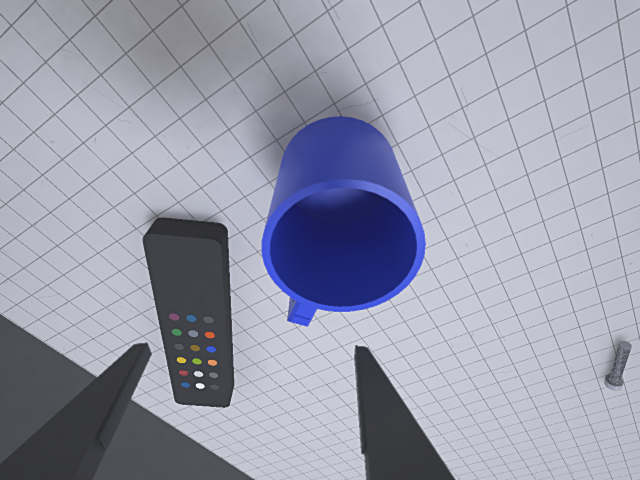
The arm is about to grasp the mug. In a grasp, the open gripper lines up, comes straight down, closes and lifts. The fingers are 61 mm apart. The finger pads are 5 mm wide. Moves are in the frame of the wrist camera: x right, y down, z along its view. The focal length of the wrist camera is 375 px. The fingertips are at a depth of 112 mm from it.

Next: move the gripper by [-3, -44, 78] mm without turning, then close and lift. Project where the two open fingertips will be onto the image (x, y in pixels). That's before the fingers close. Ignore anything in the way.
[214, 216] and [334, 217]

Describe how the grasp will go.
It's held firmly, and lifts cleanly.
